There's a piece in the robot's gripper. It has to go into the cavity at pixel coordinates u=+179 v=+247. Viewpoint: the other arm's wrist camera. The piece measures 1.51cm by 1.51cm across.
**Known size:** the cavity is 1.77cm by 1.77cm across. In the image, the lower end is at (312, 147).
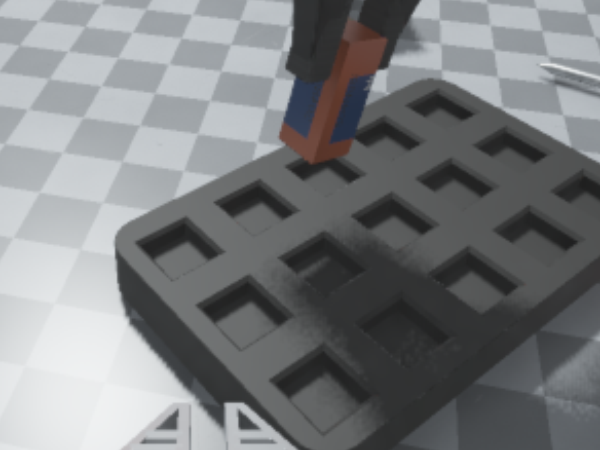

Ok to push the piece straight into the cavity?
No. Swing the piece's top 9 degrees to the left and 8 degrees nearer to the camera, pivoting on its lower end. Move the piece 38 mm to the left and 18 mm nearer to the camera. Then push it straight in.
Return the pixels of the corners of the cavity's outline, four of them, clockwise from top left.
(139, 243), (185, 219), (219, 251), (173, 277)
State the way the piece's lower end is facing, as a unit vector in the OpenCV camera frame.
[-0.17, 0.81, 0.56]
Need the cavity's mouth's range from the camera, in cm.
23.2 cm
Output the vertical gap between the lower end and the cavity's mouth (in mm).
28 mm
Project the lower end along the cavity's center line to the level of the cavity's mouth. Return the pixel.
(302, 217)
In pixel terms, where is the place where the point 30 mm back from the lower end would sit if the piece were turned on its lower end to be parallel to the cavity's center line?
(325, 60)
